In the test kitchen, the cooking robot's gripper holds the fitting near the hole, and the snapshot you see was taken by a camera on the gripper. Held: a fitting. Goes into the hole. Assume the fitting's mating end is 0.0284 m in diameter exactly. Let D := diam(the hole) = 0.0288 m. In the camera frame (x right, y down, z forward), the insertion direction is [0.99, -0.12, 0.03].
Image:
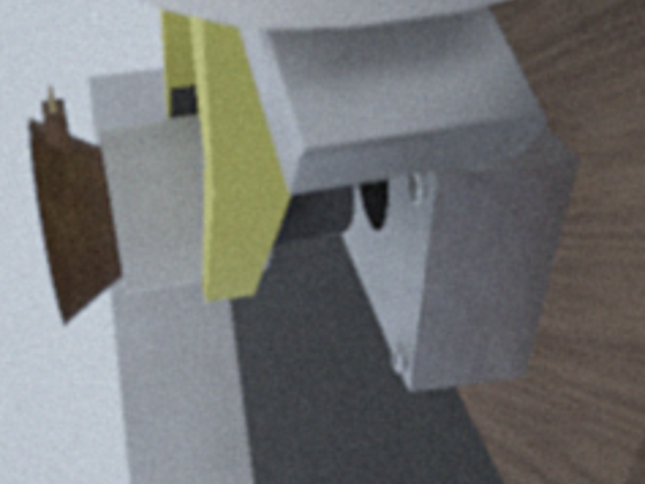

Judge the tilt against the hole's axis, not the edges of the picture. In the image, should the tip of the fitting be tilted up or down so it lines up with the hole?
down
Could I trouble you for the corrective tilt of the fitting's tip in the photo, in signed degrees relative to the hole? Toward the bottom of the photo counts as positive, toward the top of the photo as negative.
+2°
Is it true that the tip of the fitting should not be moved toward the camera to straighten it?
No
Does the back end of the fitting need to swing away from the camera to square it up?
Yes
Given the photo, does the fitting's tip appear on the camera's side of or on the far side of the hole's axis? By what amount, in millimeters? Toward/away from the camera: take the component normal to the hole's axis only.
Can't tell exactly from this view: somewhere between 4.0 mm to the camera's side and 7.0 mm to the far side. A closer look or another angle would help.
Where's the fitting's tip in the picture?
[335, 176]
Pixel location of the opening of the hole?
[370, 172]
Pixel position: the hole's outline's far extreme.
[356, 173]
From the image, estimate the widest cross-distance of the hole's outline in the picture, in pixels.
120 px
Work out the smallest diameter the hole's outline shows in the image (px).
32 px
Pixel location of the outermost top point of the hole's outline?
[364, 112]
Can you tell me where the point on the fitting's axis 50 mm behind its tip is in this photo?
[128, 209]
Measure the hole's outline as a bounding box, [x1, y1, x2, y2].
[355, 111, 389, 231]
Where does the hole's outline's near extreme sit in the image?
[388, 170]
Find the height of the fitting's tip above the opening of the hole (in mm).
8.7 mm
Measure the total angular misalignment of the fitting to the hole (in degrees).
6°
